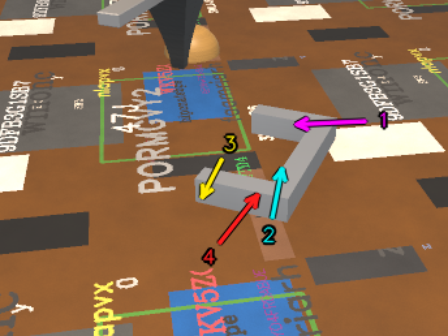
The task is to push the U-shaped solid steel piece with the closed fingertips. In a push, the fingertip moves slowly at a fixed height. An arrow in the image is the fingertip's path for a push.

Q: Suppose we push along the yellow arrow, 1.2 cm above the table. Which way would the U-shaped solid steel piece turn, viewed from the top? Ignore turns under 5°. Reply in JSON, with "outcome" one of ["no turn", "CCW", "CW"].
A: {"outcome": "CCW"}
